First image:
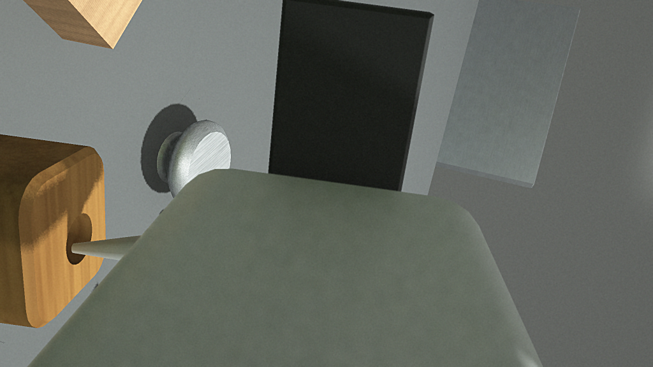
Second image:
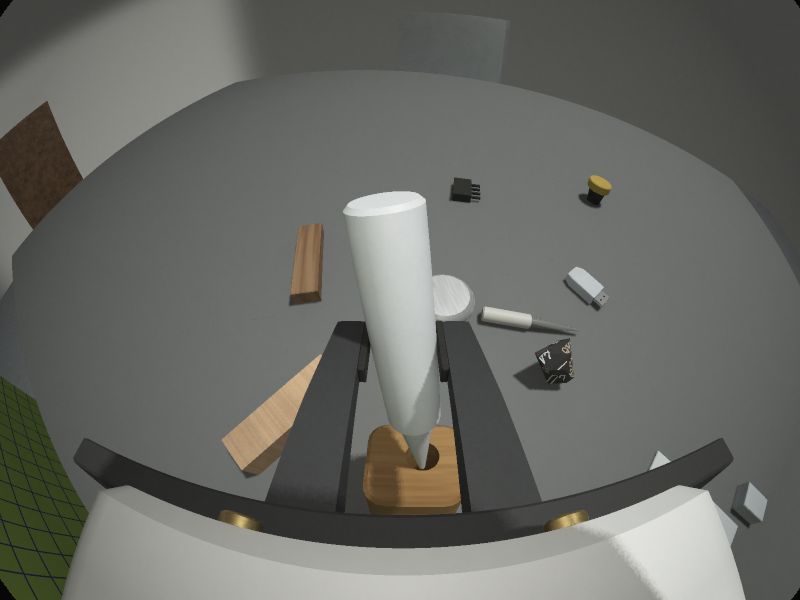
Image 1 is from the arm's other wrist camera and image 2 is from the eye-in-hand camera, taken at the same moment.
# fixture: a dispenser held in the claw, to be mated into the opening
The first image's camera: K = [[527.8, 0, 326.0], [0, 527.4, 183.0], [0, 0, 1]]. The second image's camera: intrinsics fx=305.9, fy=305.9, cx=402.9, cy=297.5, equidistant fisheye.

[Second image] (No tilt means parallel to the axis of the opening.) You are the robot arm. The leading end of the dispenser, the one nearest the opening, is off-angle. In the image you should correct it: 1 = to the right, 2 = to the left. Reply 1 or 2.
2
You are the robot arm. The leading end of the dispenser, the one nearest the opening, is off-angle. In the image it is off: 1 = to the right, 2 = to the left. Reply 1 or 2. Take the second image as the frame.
1
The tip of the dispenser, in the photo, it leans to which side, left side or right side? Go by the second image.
right
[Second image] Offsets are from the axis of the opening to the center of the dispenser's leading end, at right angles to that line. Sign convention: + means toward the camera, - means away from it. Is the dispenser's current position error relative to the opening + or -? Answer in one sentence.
The error is +.
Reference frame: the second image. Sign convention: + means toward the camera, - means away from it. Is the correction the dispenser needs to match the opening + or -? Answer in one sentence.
The correction is -.
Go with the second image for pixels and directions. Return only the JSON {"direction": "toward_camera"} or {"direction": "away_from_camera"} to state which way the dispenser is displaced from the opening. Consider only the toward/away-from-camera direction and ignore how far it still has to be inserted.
{"direction": "toward_camera"}
